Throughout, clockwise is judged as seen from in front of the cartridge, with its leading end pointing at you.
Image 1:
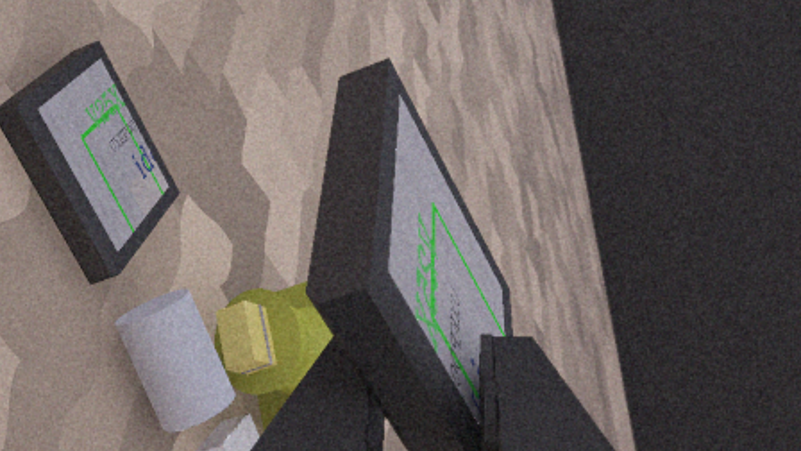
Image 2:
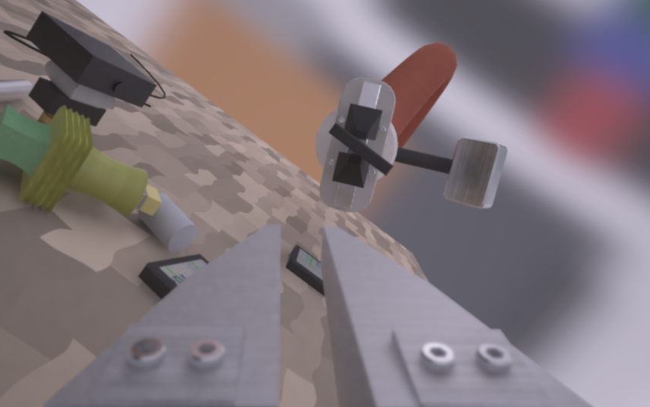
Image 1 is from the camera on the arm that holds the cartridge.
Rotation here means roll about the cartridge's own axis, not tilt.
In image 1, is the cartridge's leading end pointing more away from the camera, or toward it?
Away
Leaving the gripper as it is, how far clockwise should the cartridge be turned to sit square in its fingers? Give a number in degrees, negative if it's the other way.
-24
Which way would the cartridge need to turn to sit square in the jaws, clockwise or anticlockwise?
Anticlockwise
